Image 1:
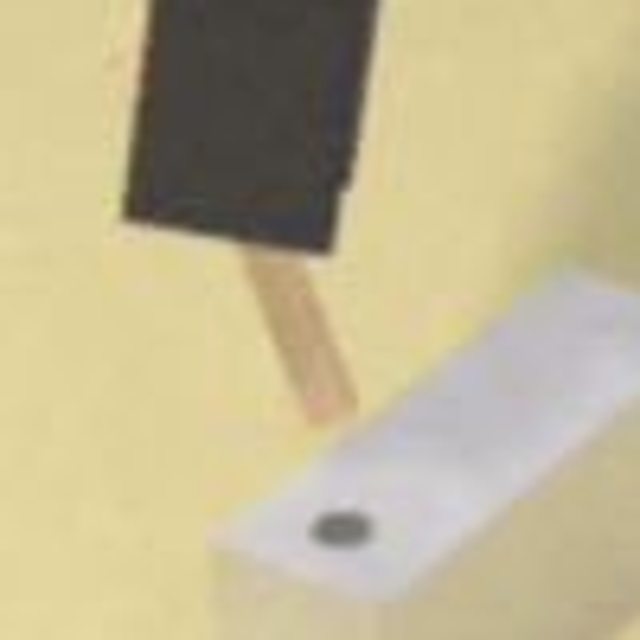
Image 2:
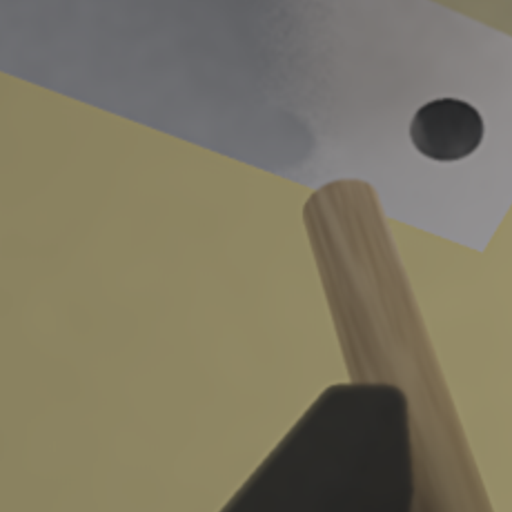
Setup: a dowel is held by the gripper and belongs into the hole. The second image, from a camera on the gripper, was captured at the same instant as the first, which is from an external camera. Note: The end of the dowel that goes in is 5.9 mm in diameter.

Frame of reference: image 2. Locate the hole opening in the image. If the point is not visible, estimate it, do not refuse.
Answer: (447, 130)
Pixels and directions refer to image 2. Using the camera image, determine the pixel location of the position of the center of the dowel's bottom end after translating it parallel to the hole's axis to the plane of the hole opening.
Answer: (351, 155)
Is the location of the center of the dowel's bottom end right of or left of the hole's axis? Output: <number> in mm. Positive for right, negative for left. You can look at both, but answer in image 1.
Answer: -0.5
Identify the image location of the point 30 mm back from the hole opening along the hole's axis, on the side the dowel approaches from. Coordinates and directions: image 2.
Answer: (433, 345)
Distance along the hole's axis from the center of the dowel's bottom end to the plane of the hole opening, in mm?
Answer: 8.6 mm
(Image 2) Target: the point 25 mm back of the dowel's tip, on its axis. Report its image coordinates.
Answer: (419, 447)
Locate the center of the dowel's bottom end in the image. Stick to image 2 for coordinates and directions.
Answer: (341, 208)
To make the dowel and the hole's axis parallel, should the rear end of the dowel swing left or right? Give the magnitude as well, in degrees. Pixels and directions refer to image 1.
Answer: Right, 13 degrees
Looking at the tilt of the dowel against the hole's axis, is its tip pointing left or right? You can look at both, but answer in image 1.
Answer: Right
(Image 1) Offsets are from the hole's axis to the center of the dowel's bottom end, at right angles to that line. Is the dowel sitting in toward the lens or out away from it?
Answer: out
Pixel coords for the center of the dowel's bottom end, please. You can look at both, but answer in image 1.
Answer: (330, 405)
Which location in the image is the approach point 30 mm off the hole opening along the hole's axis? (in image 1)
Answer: (327, 259)
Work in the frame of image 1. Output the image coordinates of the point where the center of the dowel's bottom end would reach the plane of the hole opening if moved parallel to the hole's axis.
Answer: (334, 480)
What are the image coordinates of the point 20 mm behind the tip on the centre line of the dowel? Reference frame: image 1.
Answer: (274, 265)
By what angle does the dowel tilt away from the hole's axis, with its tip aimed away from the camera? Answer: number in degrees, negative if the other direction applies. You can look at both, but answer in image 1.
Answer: 14
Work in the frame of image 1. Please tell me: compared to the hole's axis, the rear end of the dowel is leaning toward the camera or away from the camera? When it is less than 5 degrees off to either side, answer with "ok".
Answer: Toward
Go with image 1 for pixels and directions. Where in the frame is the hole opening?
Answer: (342, 529)
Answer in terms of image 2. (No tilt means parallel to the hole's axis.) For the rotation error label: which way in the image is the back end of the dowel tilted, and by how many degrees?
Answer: Right, 17°
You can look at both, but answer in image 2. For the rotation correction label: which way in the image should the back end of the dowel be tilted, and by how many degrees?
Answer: Left, 17°
